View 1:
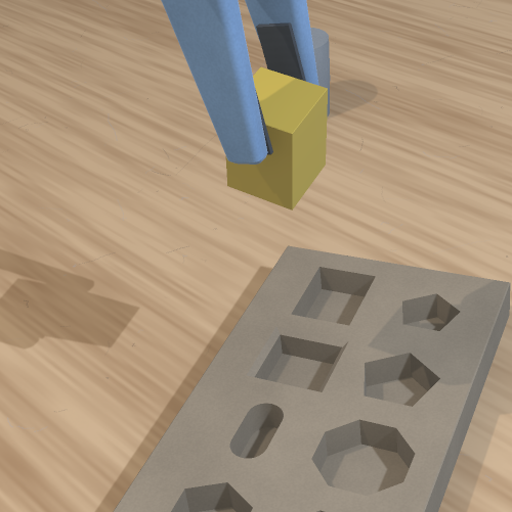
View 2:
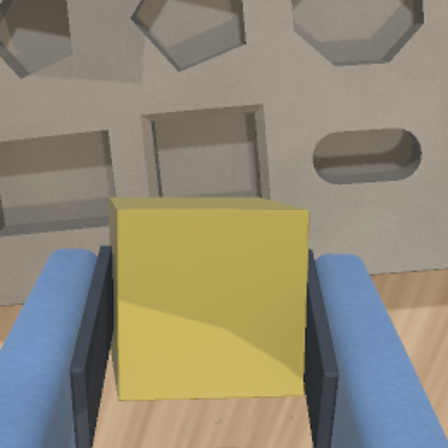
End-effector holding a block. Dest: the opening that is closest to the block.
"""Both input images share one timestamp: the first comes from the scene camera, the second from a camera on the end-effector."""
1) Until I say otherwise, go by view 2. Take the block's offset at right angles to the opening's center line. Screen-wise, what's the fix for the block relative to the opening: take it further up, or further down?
Take it further up on the screen.

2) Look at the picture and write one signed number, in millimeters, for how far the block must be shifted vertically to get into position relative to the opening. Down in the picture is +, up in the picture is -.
-1.6 mm

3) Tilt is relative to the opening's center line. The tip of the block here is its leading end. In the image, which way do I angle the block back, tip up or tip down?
Tip up

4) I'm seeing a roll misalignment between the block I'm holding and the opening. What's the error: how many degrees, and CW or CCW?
6.6° CW

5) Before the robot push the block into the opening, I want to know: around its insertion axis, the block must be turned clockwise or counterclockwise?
Counterclockwise

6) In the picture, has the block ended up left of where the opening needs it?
Yes

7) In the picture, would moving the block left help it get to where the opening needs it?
No

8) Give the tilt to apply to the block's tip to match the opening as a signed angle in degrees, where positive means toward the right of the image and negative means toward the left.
+9.0°

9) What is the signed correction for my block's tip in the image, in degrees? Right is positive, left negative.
9.0°

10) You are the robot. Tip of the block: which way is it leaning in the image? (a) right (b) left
b
